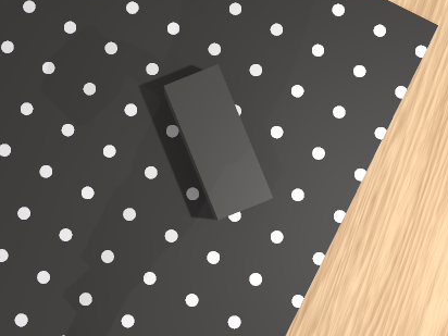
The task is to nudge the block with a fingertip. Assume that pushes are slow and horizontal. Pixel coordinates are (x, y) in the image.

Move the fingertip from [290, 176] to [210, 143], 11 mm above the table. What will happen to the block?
It slides, and turns clockwise by about 15° (seen from above).
